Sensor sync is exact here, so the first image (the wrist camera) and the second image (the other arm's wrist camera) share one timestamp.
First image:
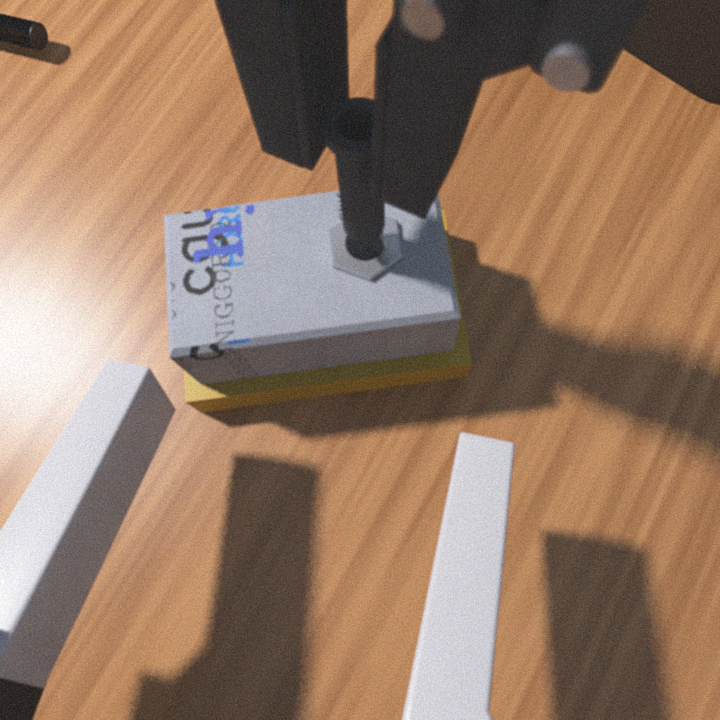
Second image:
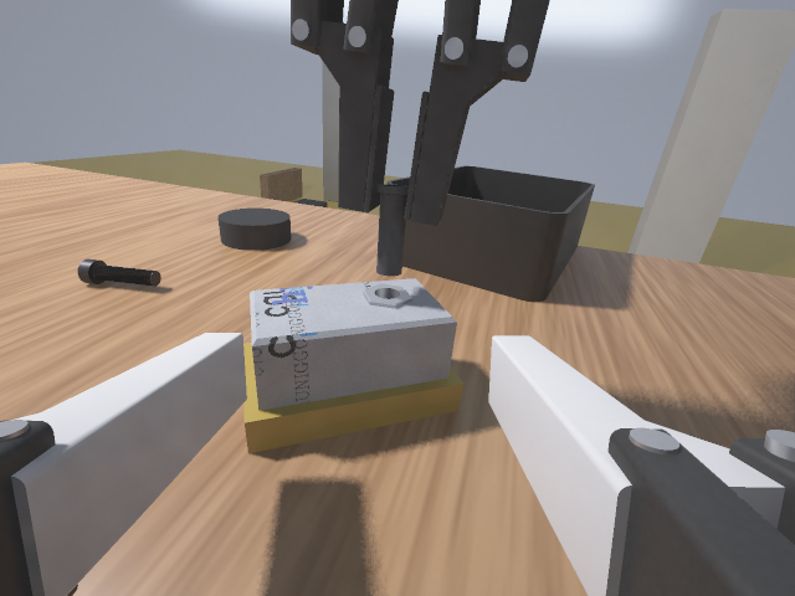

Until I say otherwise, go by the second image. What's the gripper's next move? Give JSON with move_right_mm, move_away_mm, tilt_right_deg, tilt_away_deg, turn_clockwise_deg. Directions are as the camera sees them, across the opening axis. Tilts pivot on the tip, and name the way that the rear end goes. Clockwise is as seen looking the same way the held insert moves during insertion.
{"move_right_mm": -0.1, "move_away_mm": -0.1, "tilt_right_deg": 0, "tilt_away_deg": -6, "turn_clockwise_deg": 0}
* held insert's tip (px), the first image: (363,224)
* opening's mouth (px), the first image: (365,242)
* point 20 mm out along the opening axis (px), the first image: (359,190)
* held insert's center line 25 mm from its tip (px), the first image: (358,134)
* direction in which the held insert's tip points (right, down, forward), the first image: [0.04, 0.38, 0.92]
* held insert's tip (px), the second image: (389,272)
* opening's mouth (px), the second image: (387,293)
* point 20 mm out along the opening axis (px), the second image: (391,235)
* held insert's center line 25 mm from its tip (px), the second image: (394,193)
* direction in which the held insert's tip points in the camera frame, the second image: [-0.07, 0.94, 0.34]
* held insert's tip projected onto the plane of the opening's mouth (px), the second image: (387,293)
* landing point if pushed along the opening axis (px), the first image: (365,241)
